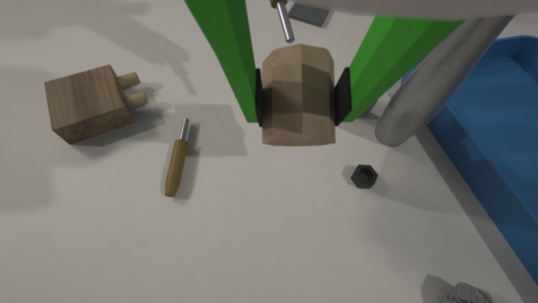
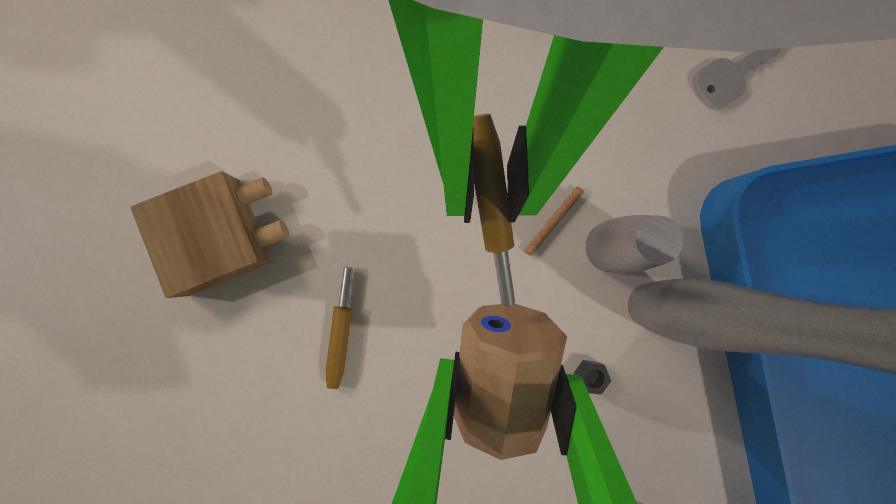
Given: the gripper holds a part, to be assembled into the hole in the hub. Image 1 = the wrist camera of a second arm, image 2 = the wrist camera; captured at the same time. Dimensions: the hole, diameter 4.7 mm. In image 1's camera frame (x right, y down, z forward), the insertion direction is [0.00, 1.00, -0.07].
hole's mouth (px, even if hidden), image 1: (284, 59)
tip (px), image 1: (290, 41)
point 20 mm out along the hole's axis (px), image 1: (284, 14)
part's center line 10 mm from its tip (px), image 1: (284, 19)
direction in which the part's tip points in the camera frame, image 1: [0.26, 0.96, -0.05]
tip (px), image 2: (508, 304)
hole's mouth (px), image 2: (495, 323)
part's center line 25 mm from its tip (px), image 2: (495, 222)
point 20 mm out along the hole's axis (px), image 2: (504, 261)
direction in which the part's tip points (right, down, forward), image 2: [0.19, 0.91, 0.38]
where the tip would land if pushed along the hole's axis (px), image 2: (505, 326)
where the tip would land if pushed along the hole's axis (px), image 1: (290, 58)

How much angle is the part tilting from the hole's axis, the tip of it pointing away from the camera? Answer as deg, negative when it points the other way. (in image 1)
+2.0

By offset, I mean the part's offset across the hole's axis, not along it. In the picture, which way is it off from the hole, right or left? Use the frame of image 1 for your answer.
right

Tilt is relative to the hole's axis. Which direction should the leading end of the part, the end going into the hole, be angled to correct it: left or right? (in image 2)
left

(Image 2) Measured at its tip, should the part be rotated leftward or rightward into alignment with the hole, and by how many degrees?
Leftward, 14.9°
